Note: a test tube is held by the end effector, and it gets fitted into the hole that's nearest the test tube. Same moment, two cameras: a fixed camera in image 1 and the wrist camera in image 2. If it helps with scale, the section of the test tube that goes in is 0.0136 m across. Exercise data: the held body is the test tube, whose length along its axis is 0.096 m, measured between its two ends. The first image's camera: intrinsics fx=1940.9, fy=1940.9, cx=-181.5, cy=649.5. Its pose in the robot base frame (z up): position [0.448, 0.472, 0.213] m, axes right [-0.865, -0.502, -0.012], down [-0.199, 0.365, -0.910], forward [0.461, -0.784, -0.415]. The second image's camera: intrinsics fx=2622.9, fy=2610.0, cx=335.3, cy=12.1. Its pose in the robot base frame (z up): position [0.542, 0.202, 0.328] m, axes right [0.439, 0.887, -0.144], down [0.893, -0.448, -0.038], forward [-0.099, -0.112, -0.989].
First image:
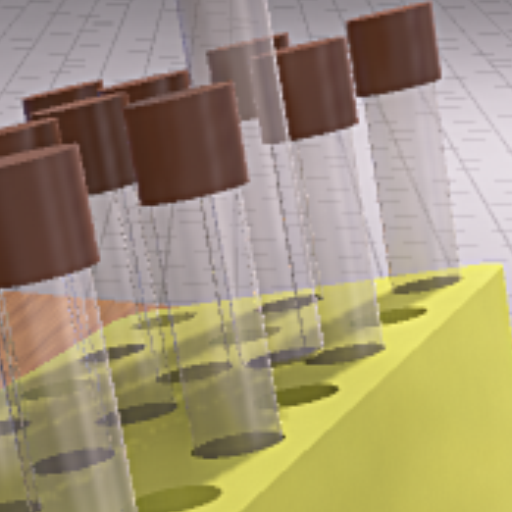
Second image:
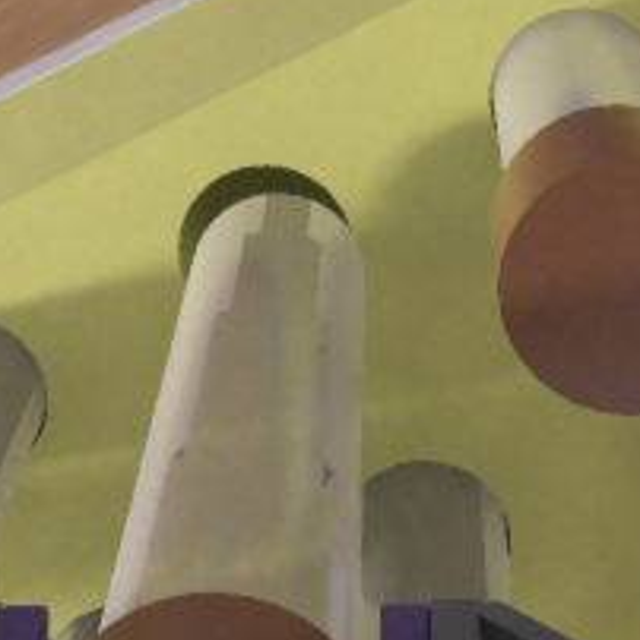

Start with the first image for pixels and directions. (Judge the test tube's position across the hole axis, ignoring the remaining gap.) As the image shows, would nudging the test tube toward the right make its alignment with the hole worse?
No

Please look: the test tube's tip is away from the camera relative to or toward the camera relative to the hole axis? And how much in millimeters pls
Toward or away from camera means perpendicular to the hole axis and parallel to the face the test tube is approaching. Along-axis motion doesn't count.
toward, 1 mm

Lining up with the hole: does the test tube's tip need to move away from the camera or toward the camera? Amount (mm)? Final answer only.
away, 1 mm

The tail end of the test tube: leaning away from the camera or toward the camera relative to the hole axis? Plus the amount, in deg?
toward, 1°

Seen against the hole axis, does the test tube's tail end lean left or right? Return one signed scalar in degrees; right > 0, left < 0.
0

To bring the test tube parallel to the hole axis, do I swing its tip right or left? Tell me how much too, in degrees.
0°
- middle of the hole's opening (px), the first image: (295, 396)
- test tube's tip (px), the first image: (282, 358)
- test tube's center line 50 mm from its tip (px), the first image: (228, 48)
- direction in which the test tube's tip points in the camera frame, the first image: [0.24, 0.93, 0.29]
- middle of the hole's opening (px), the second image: (265, 249)
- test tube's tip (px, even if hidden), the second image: (278, 273)
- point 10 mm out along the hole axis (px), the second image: (258, 285)
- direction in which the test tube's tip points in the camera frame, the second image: [0.02, -0.18, 0.98]
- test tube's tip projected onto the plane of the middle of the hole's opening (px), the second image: (283, 249)
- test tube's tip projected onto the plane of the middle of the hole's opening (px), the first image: (289, 398)
